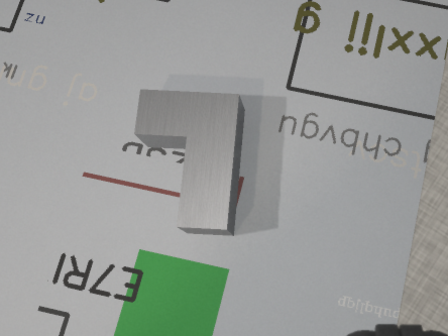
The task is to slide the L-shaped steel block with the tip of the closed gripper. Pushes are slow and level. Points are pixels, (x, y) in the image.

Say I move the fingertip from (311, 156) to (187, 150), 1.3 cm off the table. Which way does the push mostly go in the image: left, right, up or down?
left

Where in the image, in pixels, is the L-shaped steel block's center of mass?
(200, 152)

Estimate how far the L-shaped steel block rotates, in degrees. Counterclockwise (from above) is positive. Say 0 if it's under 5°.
0
